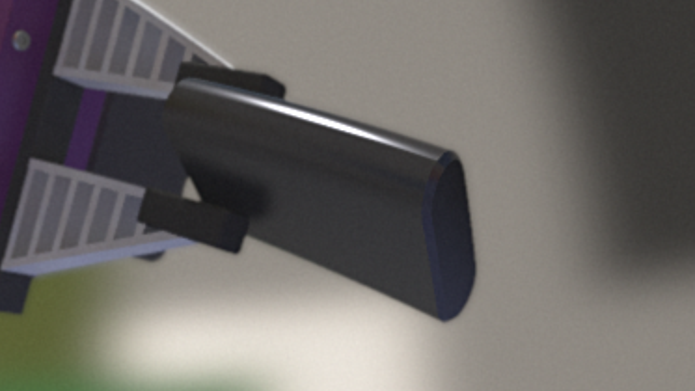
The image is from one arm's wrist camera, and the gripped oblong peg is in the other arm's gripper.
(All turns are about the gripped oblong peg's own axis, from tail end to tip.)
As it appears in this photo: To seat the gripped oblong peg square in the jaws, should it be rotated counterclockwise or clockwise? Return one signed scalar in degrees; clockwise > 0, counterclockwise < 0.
-32
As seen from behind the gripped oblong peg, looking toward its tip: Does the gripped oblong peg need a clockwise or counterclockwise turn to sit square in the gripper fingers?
Clockwise
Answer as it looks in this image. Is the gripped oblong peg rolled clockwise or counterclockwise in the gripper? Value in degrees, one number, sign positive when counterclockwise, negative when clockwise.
-32
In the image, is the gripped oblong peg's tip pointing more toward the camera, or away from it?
Toward
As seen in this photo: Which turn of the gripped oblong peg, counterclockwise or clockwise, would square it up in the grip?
Counterclockwise
